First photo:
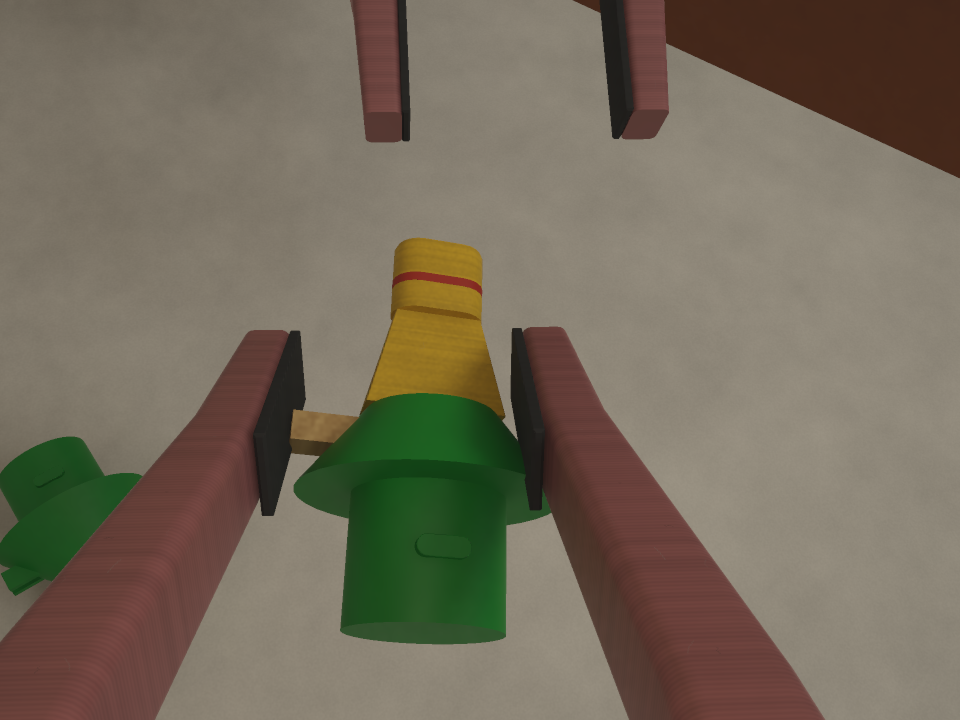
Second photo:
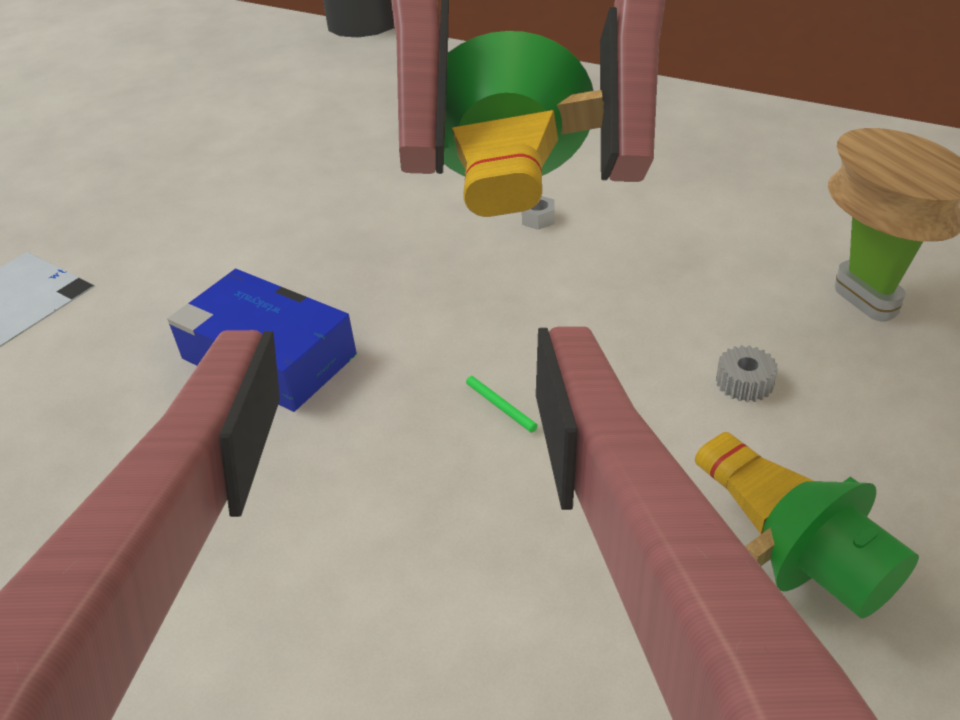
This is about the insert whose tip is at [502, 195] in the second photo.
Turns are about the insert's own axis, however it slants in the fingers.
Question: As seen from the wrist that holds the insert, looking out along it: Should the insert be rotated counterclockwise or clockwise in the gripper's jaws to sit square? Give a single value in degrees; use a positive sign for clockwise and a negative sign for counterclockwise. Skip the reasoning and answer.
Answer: -14
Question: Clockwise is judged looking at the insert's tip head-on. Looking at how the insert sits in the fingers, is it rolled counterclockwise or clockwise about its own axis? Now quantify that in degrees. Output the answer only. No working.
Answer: counterclockwise, 14 degrees
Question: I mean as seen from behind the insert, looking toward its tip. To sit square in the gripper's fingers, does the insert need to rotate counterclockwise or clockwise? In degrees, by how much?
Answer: counterclockwise, 14 degrees
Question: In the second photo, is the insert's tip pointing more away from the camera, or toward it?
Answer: toward
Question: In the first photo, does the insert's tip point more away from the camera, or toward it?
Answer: away
